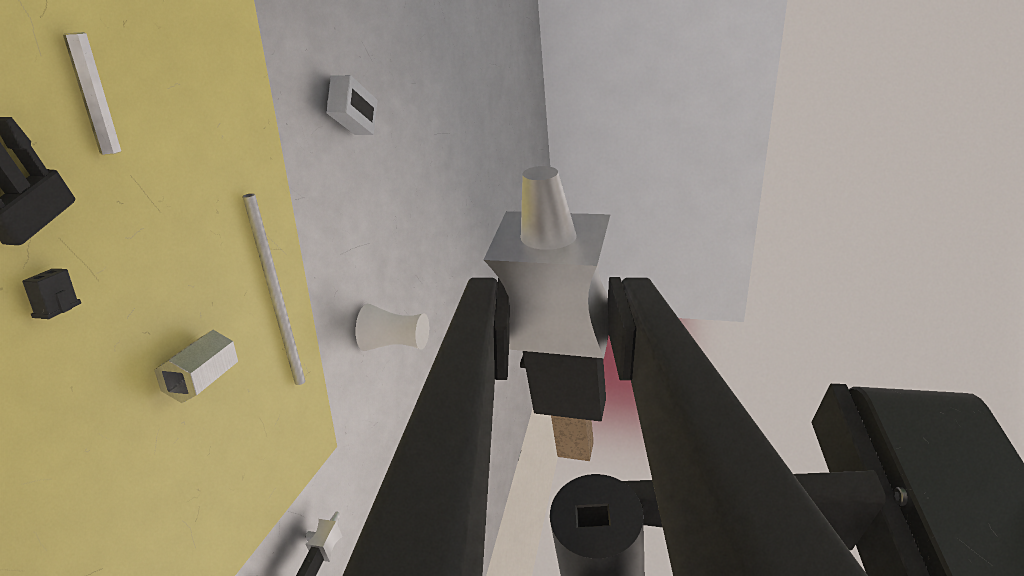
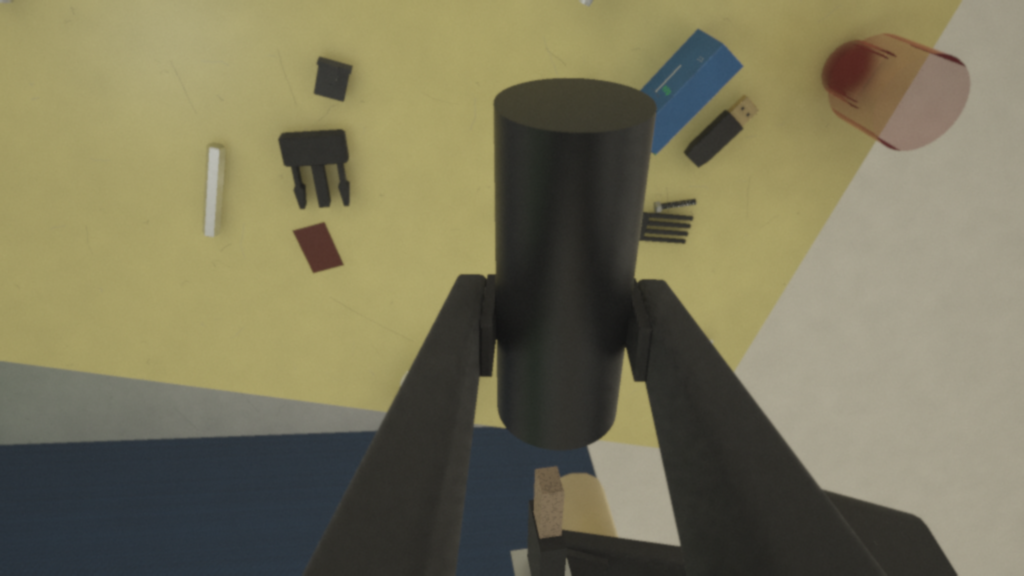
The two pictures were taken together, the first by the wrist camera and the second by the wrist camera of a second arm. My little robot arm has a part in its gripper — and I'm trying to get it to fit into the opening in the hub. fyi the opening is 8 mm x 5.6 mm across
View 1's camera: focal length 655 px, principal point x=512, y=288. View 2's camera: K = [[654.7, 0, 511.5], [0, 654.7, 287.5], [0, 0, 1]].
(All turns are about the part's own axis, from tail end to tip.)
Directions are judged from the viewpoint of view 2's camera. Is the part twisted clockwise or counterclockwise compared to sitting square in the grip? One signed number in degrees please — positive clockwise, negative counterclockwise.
-14

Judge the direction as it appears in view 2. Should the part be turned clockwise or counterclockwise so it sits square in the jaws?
Clockwise

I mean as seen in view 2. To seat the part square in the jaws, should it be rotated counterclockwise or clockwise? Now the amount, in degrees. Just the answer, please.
Clockwise, 14 deg

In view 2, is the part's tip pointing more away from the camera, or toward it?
Toward
